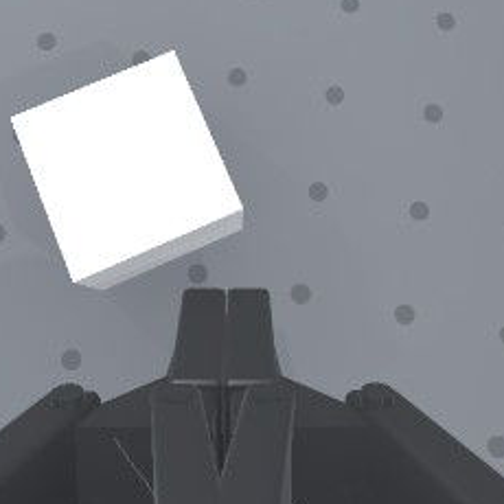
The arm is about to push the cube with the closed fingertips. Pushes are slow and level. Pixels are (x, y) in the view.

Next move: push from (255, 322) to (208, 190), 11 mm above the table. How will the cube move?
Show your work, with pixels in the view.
In the view, it goes mostly up.
The center of mass is at (135, 177). Projected to the push's height, it's at (138, 182).
The push's line passes right of the center of mass.
Pushing up, right of the center of mass, turns it counterclockwise.
Answer: It slides, and turns counterclockwise by about 40° (seen from above).
